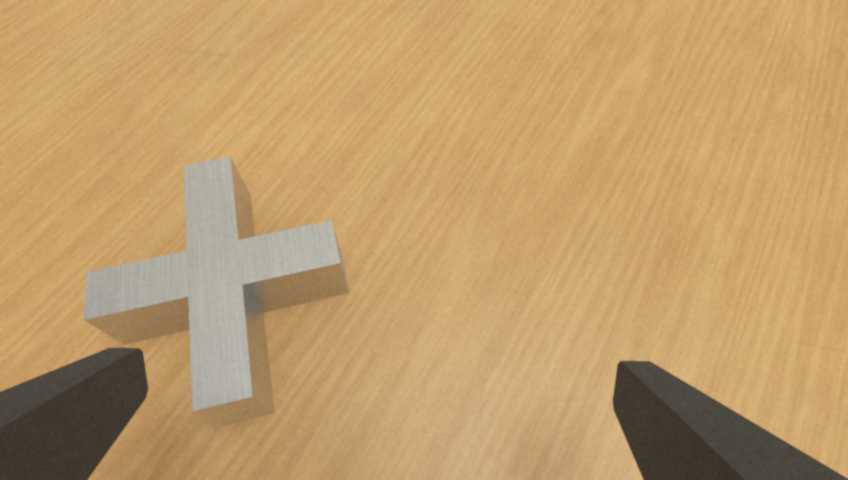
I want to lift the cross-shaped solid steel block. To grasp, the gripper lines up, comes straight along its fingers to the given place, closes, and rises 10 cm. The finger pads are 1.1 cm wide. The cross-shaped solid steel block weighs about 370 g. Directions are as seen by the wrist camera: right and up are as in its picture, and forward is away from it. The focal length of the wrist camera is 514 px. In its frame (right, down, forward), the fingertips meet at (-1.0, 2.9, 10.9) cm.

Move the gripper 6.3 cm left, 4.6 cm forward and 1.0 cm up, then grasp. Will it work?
Yes

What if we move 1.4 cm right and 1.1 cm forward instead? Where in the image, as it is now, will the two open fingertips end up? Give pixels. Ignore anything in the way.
(230, 358) and (656, 369)

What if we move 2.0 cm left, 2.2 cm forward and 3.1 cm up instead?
(113, 228) and (502, 237)

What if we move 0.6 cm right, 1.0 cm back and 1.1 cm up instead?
(146, 327) and (663, 340)
